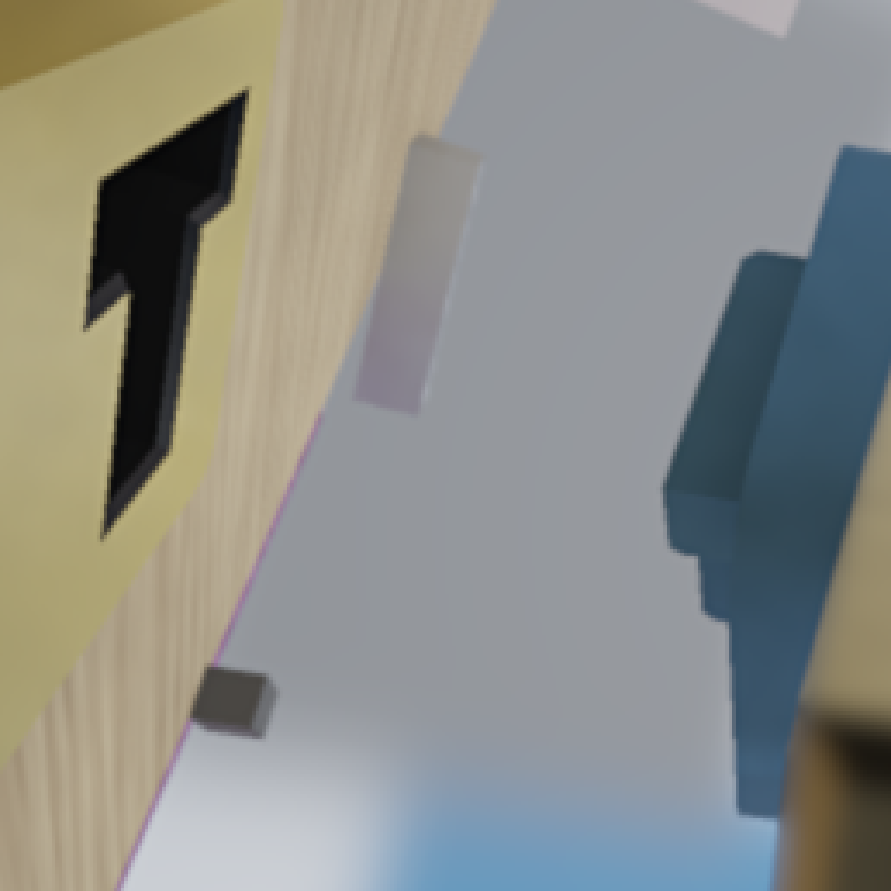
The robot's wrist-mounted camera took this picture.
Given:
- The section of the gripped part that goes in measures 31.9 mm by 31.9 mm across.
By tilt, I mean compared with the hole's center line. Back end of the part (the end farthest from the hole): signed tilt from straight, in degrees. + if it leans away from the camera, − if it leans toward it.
-20°
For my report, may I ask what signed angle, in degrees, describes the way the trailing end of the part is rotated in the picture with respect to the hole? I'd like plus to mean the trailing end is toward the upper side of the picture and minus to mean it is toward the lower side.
+6°
